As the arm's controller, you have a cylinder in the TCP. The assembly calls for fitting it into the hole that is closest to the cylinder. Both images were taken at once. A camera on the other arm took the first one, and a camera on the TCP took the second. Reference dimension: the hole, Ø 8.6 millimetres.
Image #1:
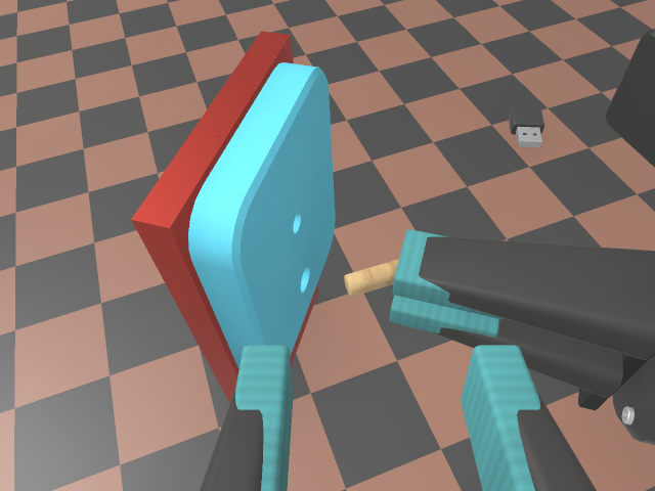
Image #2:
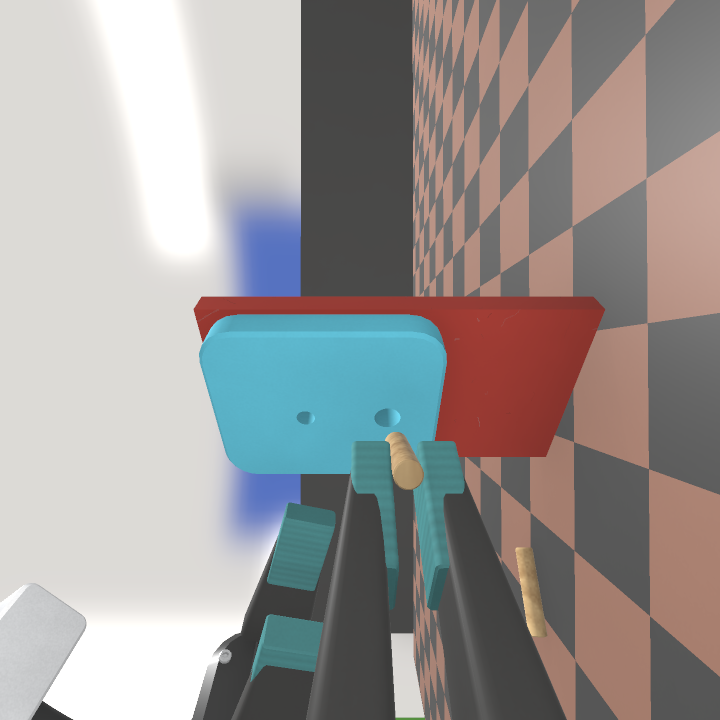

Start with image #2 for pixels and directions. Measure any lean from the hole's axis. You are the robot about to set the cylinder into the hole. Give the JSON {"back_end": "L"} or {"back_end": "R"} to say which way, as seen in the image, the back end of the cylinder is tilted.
{"back_end": "R"}
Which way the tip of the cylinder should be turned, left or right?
It should be turned to the right.
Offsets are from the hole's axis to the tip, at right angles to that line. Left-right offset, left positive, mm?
-2 mm
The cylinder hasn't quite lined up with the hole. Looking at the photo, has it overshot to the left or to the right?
It has overshot to the right.
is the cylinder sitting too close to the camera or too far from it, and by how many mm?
too close to the camera, 2 mm
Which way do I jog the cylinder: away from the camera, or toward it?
away
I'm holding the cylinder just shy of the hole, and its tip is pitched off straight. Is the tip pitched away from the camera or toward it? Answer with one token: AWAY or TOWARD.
AWAY
